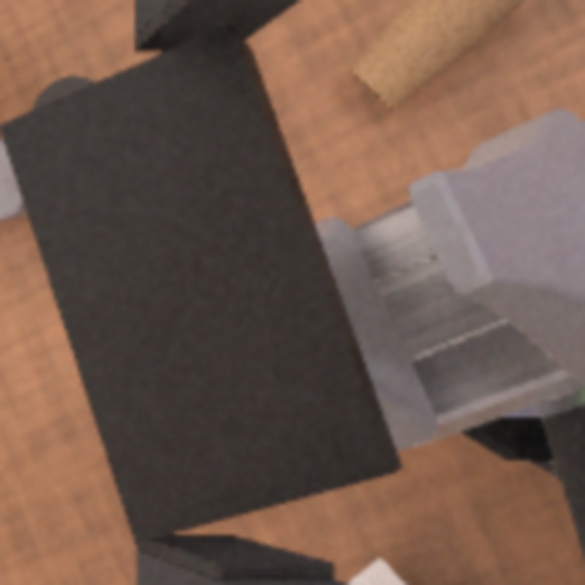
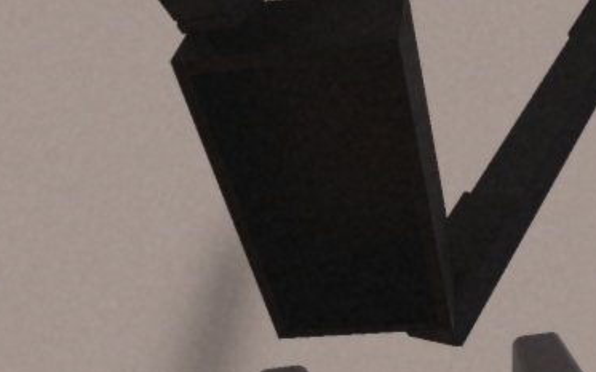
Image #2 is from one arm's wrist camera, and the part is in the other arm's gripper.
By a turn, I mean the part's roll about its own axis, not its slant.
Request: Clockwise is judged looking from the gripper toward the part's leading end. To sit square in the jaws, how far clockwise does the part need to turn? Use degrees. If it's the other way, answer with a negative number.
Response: 18
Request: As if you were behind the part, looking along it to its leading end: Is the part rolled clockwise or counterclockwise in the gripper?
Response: counterclockwise
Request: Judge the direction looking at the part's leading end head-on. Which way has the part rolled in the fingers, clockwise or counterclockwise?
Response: clockwise
